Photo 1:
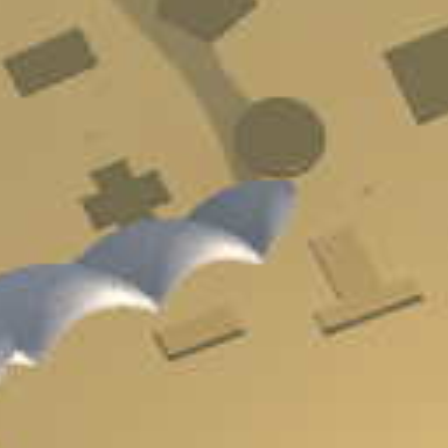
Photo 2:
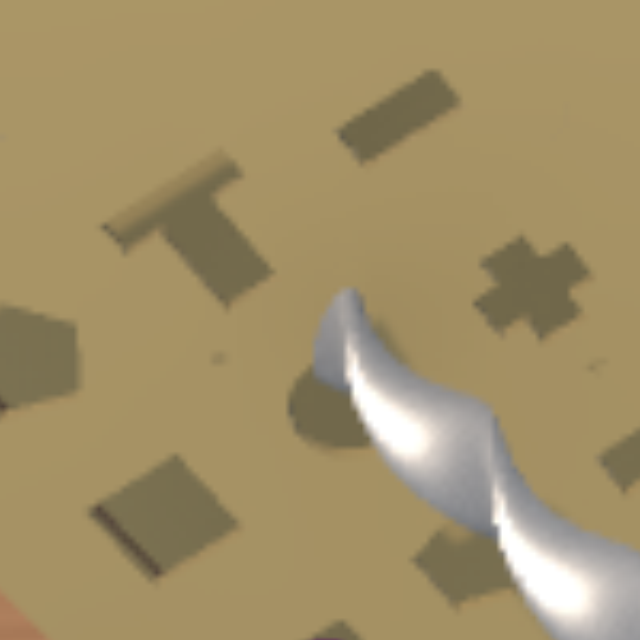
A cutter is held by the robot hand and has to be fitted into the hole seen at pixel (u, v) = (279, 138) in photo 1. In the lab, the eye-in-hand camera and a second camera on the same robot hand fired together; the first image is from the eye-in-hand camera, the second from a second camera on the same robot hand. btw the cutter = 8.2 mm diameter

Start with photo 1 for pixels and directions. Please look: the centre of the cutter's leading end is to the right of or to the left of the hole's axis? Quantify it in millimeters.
Left, 1 mm
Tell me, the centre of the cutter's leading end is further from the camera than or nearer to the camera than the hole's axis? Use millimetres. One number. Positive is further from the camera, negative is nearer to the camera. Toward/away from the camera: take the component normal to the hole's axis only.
7
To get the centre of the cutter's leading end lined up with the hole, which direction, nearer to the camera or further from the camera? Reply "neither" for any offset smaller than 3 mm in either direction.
Nearer
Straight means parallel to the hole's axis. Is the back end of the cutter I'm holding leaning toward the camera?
Yes.
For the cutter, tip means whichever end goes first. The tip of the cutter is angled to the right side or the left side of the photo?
It is angled to the right side.
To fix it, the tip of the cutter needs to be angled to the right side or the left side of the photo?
It needs to be angled to the left side.
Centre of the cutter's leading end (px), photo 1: (273, 214)
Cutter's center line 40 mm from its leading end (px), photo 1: (65, 299)
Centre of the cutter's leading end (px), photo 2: (337, 335)
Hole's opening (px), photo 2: (349, 406)
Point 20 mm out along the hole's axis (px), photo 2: (344, 537)
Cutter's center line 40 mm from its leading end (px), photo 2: (629, 626)
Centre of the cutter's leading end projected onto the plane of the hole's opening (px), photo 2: (338, 320)
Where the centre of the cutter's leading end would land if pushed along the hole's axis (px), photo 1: (272, 203)
